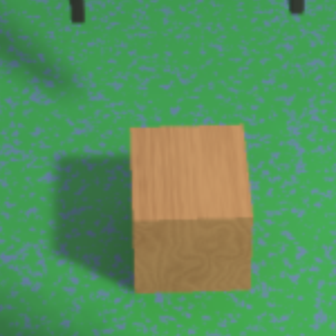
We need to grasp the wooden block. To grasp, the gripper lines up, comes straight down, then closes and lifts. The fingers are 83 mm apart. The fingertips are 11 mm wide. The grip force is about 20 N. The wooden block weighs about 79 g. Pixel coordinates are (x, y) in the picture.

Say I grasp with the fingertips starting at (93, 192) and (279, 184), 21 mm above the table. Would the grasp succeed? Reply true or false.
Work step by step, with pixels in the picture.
Way in: clear.
The fingers overlap it by 22 mm from their tips.
Width at the pads: 49 mm
Once gripped, the pads press on it head-on.
Weight: about 79 g
Center of mass: (189, 208), 13 mm horizontally from the middle of where it's gripped
The pads can hold that.
Answer: true
